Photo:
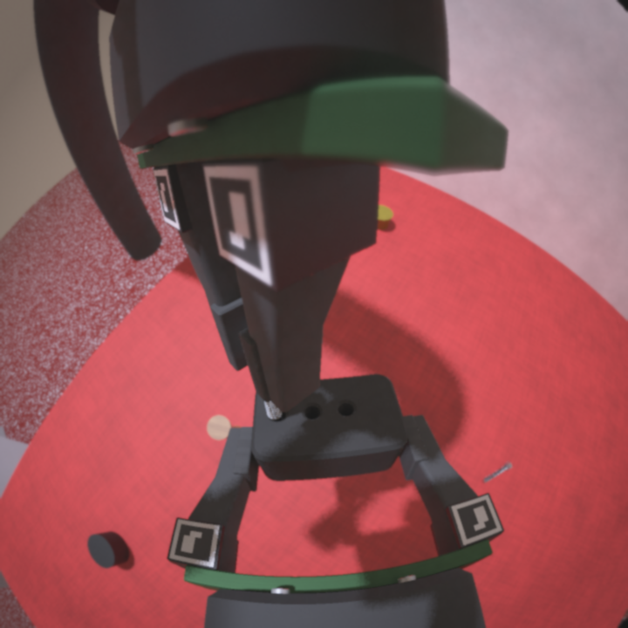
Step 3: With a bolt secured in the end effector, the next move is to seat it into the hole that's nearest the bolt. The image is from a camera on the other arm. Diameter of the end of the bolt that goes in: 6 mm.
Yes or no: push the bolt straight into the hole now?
No. Tilt the bolt's back end 3.6° away from the camera, pivoting on its tip. Shift the bolt 1.3 mm right and 0.6 mm away from the camera. Then push it straight in.
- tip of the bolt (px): (274, 413)
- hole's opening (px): (277, 413)
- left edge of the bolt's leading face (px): (267, 414)
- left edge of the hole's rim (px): (270, 415)
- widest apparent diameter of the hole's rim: 16 px
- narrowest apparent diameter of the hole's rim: 13 px
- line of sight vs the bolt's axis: 29.4°
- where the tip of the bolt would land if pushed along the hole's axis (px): (275, 415)
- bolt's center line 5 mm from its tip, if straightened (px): (272, 406)
